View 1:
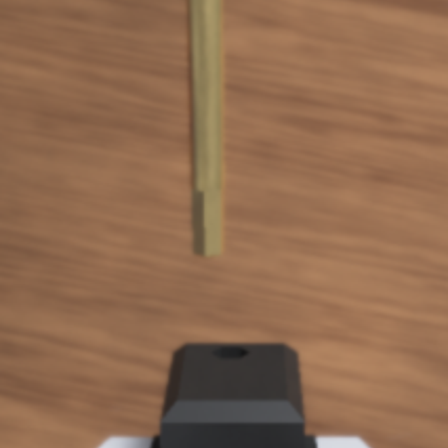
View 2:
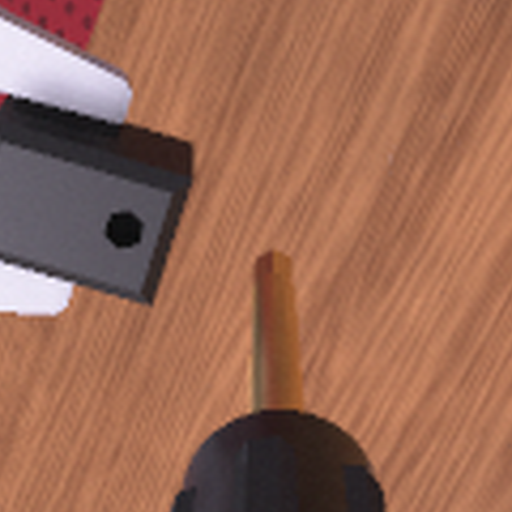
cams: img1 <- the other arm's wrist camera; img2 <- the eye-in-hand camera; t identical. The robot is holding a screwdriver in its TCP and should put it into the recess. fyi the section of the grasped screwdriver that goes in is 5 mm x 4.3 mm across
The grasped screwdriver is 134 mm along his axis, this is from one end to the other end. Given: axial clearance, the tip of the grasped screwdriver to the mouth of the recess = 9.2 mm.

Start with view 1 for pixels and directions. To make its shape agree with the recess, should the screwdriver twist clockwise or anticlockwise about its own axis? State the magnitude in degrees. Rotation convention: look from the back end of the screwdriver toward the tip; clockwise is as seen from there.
Clockwise, 20 degrees
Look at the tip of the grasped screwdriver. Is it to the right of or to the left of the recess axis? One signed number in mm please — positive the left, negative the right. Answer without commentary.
3.0
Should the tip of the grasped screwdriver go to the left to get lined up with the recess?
No
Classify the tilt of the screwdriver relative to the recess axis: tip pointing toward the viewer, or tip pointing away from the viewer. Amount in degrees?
Away, 2 degrees
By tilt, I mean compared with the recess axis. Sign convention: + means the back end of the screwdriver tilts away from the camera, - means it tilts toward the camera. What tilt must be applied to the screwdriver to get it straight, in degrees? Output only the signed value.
+2
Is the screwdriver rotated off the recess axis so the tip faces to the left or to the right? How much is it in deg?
0 degrees
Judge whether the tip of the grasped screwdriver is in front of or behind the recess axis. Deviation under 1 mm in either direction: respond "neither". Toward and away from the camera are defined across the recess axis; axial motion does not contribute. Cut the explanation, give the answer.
Behind
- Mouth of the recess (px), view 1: [230, 352]
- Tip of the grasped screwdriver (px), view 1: [208, 253]
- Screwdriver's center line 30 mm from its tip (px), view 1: [205, 43]
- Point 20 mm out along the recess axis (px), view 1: [229, 208]
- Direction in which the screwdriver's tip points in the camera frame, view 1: [0.00, 0.91, 0.42]
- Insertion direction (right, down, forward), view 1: [0.00, 0.93, 0.38]
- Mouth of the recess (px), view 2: [124, 229]
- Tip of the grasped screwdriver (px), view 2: [273, 267]
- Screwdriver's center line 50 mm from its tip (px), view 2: [278, 436]
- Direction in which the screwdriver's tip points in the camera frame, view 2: [-0.04, -0.37, 0.93]
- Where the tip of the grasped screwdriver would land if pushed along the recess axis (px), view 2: [269, 245]
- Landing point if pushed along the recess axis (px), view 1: [209, 313]
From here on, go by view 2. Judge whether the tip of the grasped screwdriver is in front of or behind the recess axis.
Behind
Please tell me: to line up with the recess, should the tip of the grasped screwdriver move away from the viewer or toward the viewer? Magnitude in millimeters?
Toward, 1.9 mm
